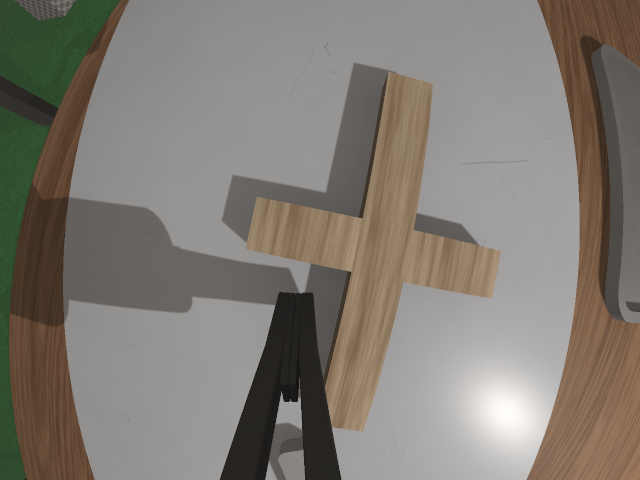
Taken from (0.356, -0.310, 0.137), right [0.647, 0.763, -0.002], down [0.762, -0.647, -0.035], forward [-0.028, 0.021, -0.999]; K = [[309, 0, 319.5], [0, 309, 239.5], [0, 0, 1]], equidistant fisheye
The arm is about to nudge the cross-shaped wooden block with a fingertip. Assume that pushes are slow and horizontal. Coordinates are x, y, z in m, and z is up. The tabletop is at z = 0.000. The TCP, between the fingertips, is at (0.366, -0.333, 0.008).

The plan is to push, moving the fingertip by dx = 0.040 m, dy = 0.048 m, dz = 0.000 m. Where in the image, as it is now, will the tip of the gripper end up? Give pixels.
(438, 300)

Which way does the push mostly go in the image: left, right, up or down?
right

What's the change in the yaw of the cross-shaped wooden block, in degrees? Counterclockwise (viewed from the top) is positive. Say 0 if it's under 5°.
37

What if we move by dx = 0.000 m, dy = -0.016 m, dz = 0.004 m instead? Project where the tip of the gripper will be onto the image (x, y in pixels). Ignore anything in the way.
(266, 329)

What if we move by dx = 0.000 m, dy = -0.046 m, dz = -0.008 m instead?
(225, 359)
